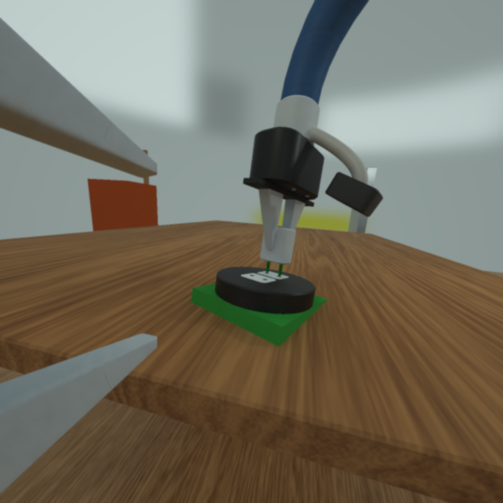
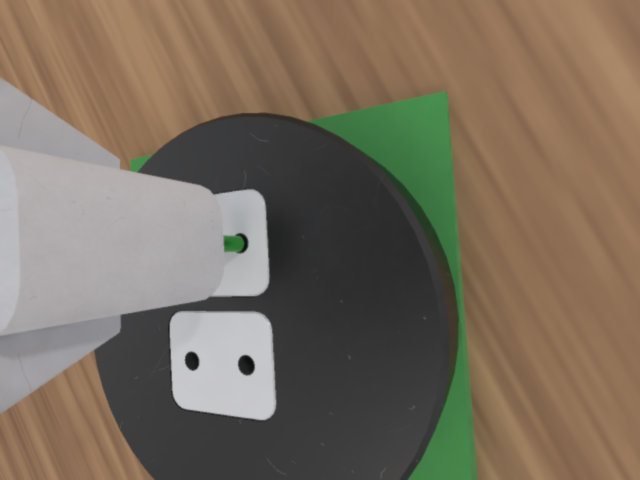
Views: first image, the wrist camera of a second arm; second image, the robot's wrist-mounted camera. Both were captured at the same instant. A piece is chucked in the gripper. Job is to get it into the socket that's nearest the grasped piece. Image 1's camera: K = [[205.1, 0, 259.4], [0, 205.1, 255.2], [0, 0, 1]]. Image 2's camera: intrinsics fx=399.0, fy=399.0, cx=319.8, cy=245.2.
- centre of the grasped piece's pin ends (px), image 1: (273, 273)
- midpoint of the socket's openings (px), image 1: (273, 274)
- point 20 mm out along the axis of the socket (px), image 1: (275, 259)
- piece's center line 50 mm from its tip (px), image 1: (279, 235)
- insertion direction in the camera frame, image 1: [-0.14, 0.98, 0.13]
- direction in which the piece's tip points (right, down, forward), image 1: [-0.14, 0.98, 0.12]
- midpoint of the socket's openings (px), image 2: (212, 245)
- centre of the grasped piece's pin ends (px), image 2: (210, 246)
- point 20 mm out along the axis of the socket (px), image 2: (156, 245)
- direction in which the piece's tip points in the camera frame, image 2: [0.42, 0.00, 0.91]
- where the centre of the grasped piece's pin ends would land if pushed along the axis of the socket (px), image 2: (213, 246)
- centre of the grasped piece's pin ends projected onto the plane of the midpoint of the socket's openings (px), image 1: (273, 274)
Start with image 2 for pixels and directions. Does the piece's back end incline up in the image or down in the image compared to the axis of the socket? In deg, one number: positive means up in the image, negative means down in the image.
0.2
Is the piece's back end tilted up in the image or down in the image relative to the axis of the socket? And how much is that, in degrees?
up, 0.2°
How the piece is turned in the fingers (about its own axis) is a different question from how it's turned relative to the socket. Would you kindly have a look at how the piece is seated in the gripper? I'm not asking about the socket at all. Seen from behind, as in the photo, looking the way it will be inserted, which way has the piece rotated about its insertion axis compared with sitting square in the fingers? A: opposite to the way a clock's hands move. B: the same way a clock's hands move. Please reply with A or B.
A
